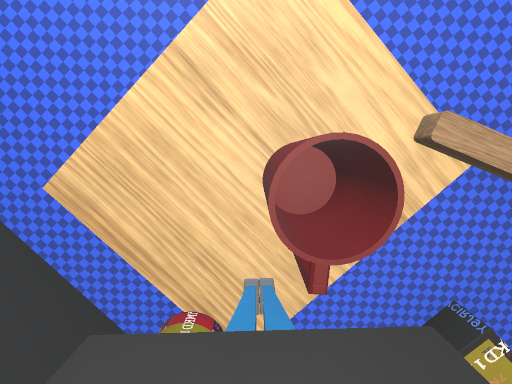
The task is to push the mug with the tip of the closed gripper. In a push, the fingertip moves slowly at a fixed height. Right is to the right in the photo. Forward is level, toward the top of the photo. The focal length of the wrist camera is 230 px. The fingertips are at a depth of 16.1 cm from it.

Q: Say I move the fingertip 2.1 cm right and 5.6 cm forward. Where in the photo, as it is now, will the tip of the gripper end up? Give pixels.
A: (290, 204)

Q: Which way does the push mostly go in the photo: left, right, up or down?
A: up

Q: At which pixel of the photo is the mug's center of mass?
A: (310, 194)

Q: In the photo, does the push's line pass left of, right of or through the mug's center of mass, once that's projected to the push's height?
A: Left of it

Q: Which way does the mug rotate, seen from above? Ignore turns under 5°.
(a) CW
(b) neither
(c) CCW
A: a
